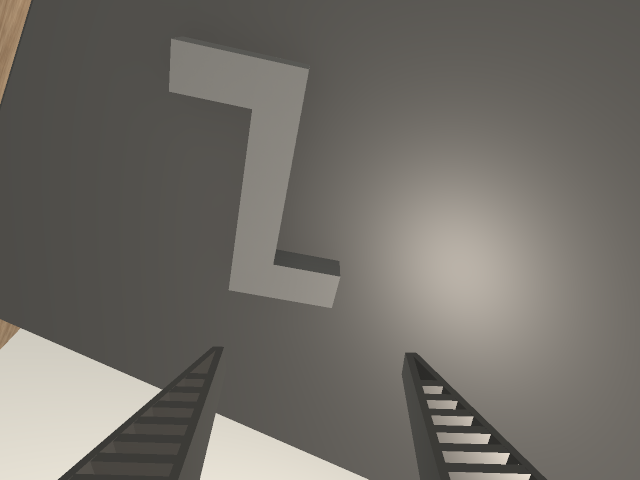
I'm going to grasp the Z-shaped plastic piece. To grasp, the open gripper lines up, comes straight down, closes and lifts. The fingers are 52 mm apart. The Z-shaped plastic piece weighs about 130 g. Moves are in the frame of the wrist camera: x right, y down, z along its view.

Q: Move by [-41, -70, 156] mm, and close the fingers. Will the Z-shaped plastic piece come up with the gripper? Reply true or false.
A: true

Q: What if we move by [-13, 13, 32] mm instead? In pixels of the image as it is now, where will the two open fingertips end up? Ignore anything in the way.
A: [209, 368] and [351, 373]

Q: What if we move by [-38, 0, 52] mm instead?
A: [161, 323] and [287, 327]

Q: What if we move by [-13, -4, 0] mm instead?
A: [179, 343] and [357, 348]
